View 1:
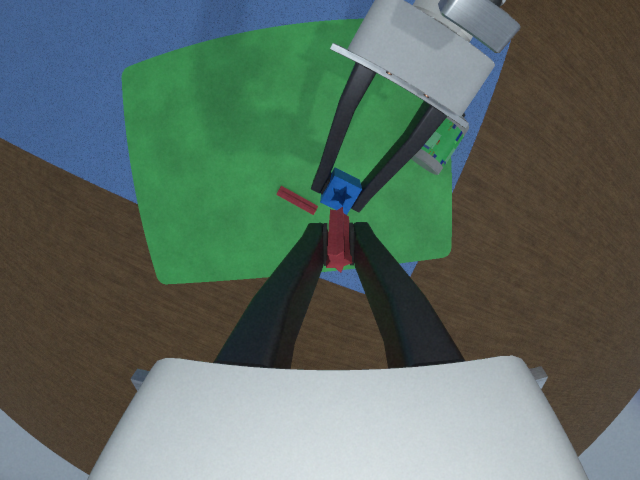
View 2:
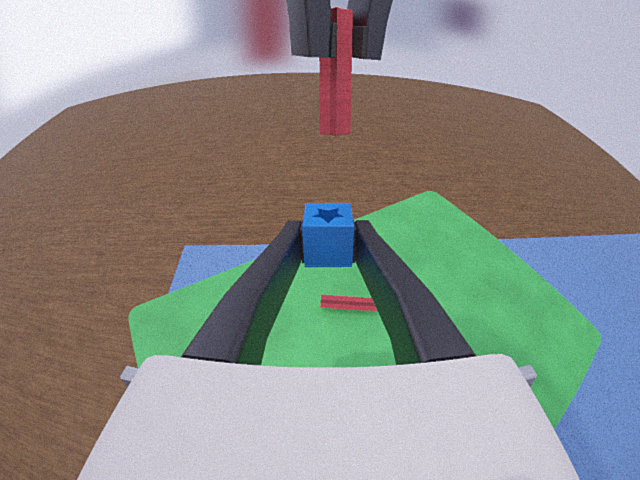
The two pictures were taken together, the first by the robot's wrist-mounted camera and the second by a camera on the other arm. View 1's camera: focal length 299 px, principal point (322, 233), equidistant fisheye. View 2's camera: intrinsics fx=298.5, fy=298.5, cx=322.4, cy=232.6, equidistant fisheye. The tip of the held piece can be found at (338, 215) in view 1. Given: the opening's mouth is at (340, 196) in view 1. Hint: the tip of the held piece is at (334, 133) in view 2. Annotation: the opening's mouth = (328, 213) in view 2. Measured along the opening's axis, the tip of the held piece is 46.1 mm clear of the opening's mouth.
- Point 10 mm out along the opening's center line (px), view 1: (341, 200)
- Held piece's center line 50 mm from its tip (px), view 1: (338, 250)
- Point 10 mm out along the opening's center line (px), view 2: (327, 197)
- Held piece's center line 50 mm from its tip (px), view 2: (335, 34)
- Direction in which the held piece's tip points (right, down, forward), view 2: [0.00, 0.86, 0.52]
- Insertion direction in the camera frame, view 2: [0.01, 0.86, 0.51]
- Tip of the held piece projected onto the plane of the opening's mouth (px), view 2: (334, 214)
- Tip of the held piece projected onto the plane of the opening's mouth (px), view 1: (337, 193)
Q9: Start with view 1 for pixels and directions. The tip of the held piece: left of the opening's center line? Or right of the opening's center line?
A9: Left
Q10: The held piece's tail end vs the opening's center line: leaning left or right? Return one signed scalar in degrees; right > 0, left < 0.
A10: 0
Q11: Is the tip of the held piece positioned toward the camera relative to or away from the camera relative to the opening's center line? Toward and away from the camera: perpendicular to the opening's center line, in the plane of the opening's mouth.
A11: Toward
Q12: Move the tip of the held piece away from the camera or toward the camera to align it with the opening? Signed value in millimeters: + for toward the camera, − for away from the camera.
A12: -2.7
